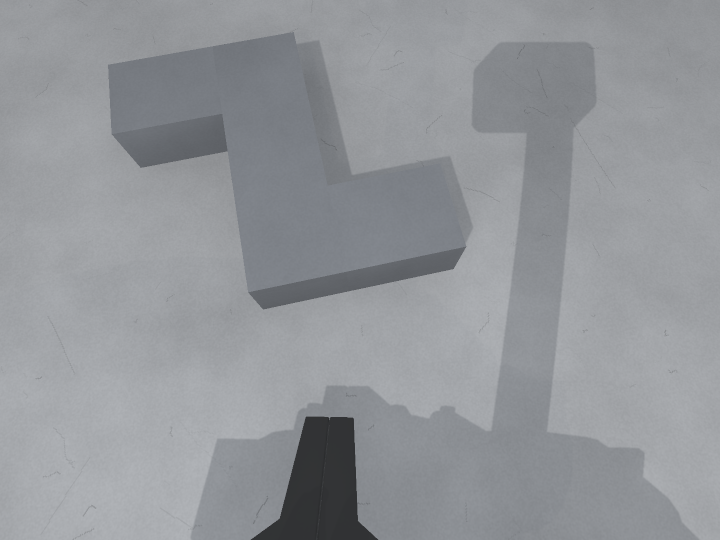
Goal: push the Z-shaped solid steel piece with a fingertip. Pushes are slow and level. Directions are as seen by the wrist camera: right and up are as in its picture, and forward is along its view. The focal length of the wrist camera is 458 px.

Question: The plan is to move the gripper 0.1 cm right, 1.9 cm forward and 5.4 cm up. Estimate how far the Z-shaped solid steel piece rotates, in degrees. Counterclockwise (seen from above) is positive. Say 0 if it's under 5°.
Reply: 6

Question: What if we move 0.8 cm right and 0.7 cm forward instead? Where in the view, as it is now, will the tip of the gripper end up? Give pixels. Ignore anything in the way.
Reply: (356, 421)

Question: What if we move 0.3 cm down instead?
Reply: (329, 439)
